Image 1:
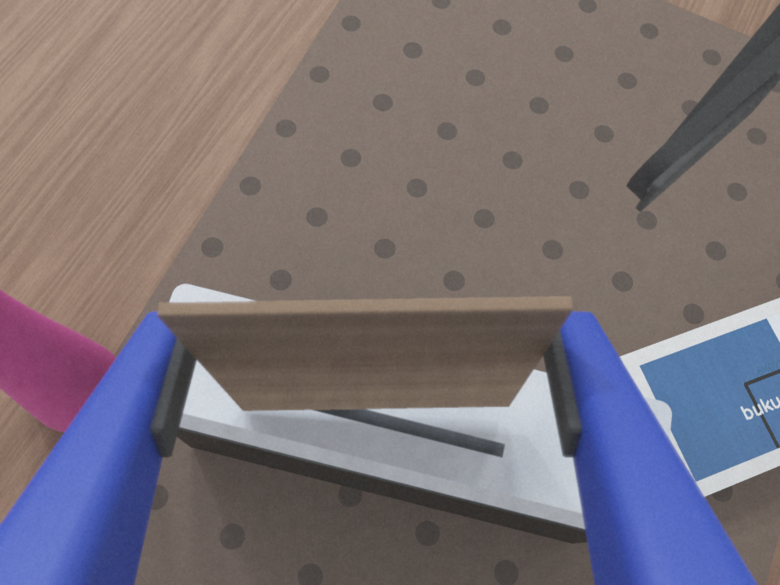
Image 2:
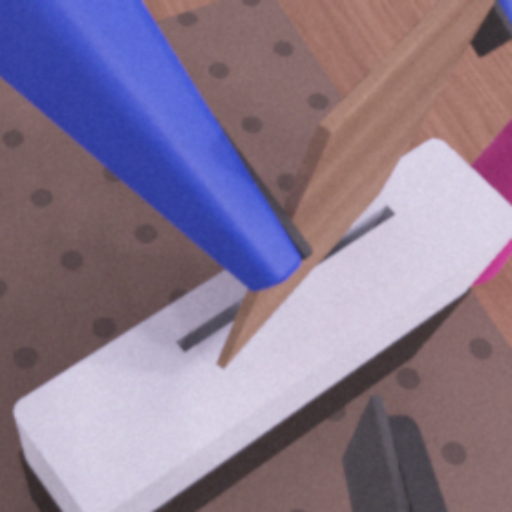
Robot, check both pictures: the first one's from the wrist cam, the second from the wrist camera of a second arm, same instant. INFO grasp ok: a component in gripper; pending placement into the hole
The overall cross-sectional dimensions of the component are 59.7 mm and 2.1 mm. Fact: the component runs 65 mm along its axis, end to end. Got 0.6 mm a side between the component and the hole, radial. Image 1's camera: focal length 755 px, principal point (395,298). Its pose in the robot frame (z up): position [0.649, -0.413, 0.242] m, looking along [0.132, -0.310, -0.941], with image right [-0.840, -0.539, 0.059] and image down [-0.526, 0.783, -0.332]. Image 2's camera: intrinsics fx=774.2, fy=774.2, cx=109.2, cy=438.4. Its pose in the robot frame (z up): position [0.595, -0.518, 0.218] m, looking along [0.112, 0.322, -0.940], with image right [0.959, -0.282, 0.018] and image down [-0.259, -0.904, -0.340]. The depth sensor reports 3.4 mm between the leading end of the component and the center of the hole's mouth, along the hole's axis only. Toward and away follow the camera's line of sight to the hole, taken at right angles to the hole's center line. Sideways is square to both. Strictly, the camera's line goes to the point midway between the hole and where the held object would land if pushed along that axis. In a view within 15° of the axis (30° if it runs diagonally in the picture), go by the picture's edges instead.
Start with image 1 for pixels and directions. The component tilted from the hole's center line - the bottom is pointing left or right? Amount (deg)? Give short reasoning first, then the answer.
Bottom at (376,404)
50 mm back along its center line: (368,337)
If it were straight, that would be at (387,343)
The difference has a component of 18.3 px left
At about 6.15 px/mm, that's 18.3 / 6.15 = 3.0 mm
Its upper end leans asin(3.0 / 50) = 3° that way, so its bottom points right
Final answer: right, 3°
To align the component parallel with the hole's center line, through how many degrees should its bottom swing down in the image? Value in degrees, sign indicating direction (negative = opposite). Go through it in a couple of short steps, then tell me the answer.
Bottom at (376,404)
50 mm back along its center line: (368,337)
If it were straight, that would be at (387,343)
The difference has a component of 5.4 px up in the image
At about 5.91 px/mm, that's 5.4 / 5.91 = 0.9 mm
Its upper end leans asin(0.9 / 50) = 1° that way, so its bottom points down in the image
Final answer: -1
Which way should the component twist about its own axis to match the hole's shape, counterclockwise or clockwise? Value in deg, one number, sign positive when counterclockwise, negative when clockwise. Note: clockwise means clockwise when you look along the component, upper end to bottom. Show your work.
Across its bottom, its midline runs from (245,406) to (506,402)
Matched to the hole, that would run from (251,375) to (504,434)
So it's rolled about 14° counterclockwise
Final answer: -14
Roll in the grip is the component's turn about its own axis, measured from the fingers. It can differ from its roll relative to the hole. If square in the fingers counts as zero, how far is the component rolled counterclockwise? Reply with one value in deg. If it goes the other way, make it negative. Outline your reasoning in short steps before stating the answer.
Across its bottom, its midline runs from (245,406) to (506,402)
Square in the fingers, that would run from (245,404) to (506,404)
So it's rolled about 1° counterclockwise
Final answer: 1
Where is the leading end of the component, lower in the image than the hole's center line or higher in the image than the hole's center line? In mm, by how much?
higher, 2.5 mm
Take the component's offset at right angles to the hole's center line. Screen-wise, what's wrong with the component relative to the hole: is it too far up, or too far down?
It's too far up on the screen.
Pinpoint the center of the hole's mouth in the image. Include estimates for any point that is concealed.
(373,418)
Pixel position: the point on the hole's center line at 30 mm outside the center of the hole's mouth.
(379,389)
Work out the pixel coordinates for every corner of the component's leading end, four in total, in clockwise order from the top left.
(245,402), (506,397), (506,407), (245,411)
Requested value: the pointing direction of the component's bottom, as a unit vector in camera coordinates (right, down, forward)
[0.00, 0.35, 0.94]
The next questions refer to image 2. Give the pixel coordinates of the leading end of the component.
(302,275)
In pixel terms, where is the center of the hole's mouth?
(289,275)
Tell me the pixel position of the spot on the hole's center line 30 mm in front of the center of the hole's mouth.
(328,187)
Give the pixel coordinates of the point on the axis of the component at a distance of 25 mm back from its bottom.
(342,198)
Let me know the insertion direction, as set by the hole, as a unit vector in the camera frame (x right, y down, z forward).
[-0.02, 0.34, 0.94]
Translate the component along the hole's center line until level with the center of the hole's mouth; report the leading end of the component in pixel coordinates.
(298,283)
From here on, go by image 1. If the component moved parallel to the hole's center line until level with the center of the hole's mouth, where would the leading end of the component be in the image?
(375,407)
